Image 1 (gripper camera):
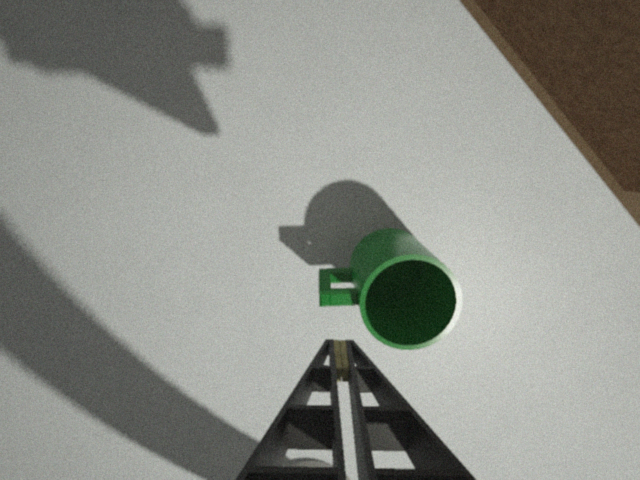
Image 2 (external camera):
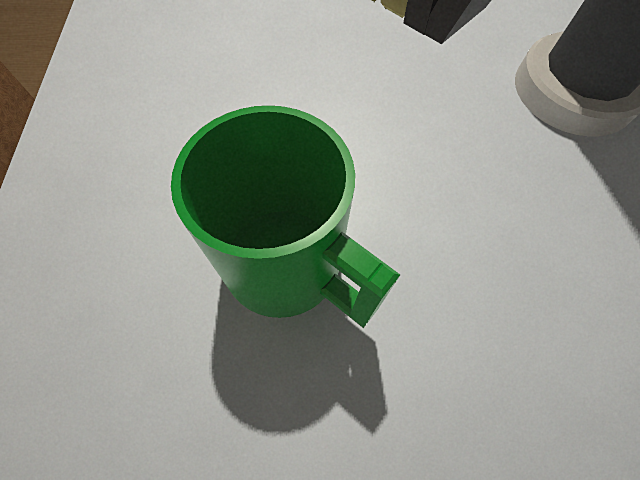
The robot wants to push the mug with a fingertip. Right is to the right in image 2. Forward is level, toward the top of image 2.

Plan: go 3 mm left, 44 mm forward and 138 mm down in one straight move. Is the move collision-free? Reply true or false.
false
